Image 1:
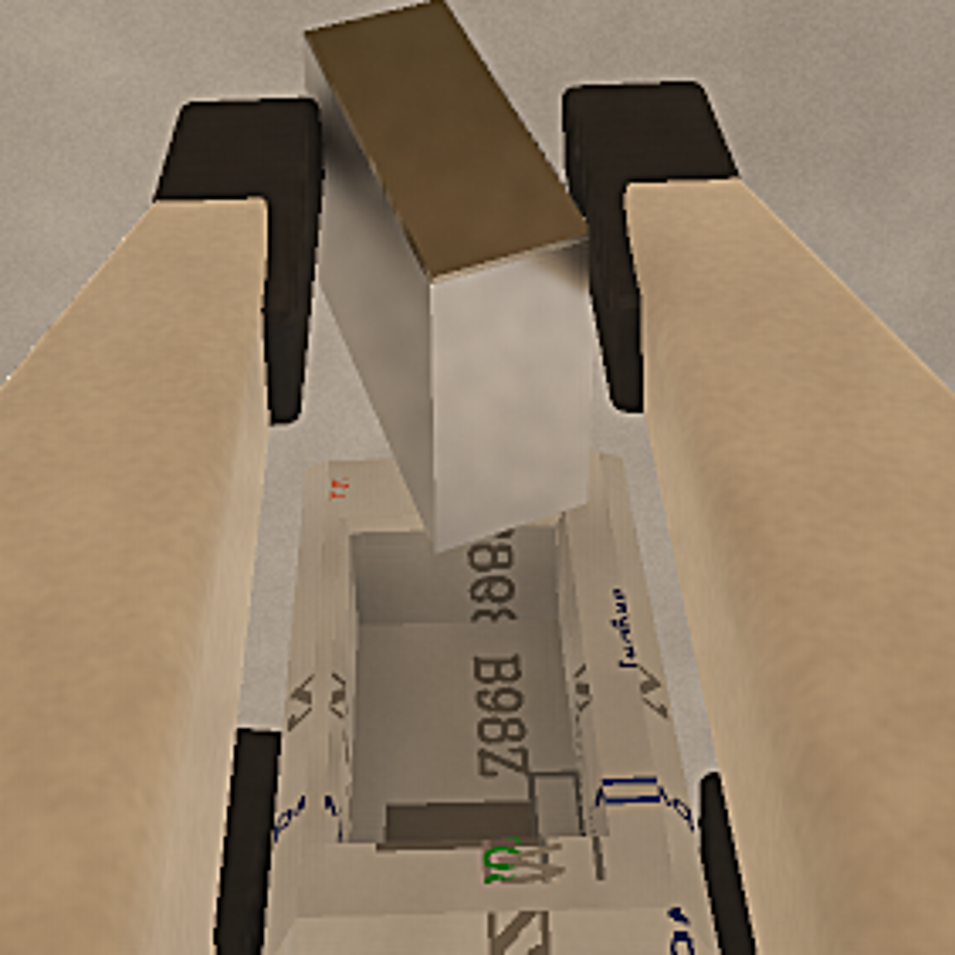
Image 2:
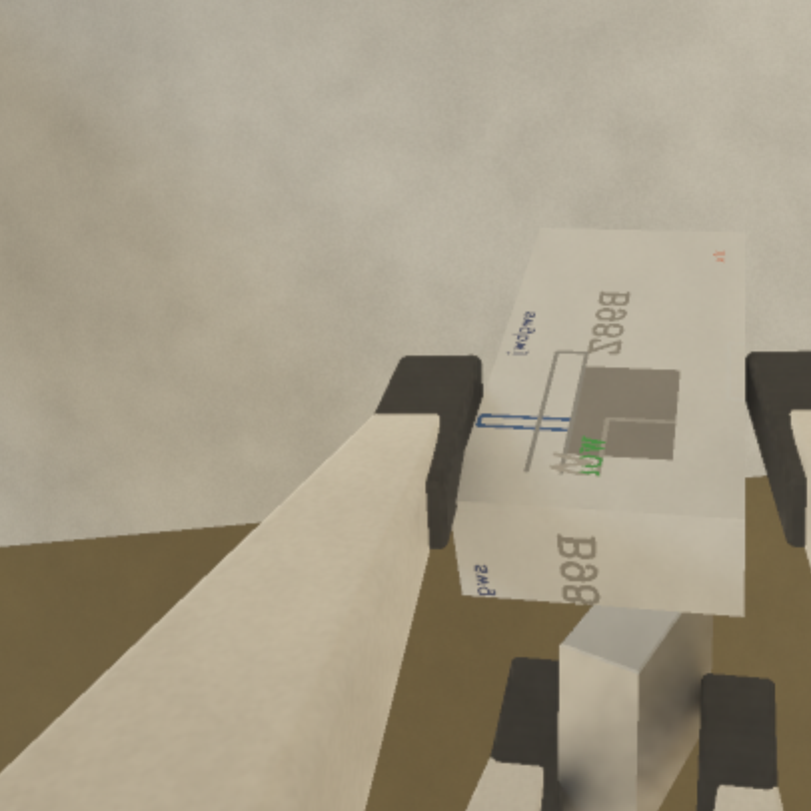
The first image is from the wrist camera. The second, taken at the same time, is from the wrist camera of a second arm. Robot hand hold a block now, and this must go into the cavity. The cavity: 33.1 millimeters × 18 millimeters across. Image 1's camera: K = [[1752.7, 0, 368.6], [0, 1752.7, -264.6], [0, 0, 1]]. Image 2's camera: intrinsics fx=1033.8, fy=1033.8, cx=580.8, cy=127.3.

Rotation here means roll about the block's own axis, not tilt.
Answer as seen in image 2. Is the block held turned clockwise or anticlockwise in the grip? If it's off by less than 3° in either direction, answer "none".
clockwise

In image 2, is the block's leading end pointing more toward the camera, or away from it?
toward

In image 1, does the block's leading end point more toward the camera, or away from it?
away
